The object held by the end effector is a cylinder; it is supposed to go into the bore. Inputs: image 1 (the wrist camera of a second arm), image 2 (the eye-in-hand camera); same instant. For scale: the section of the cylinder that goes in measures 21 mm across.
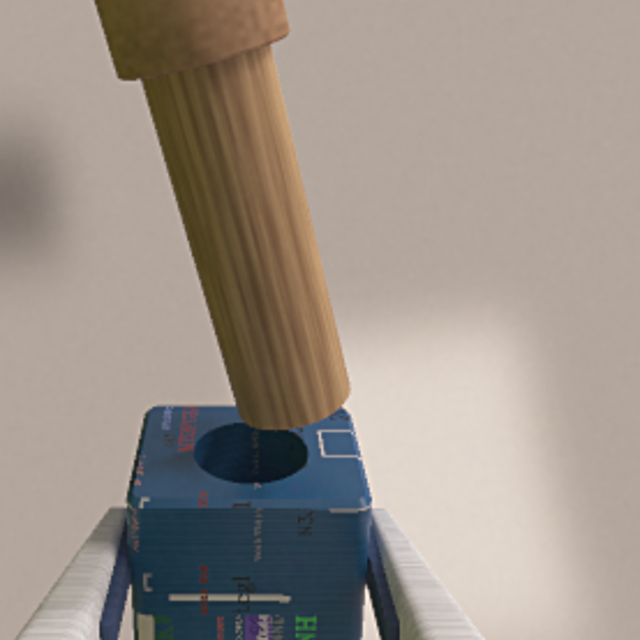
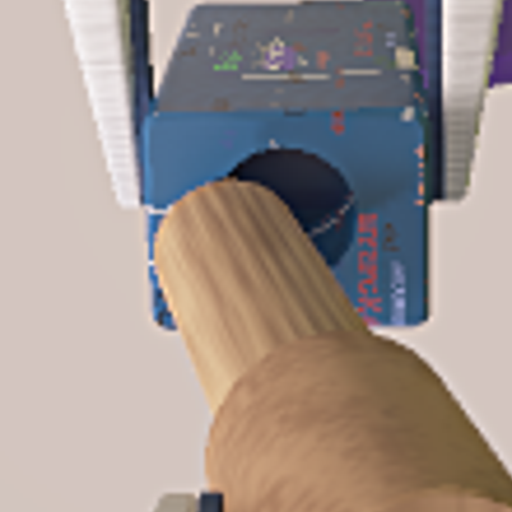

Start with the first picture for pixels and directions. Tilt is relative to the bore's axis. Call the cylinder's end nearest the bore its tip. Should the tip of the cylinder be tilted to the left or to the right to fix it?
The tip should be tilted to the left.

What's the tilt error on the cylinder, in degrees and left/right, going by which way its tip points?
15° right

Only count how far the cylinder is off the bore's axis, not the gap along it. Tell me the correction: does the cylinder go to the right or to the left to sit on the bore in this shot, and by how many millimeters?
To the left, 7.7 millimeters

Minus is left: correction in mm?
-7.7 mm

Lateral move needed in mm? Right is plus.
-7.7 mm

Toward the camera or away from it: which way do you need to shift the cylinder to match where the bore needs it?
Toward

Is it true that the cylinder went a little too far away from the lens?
Yes
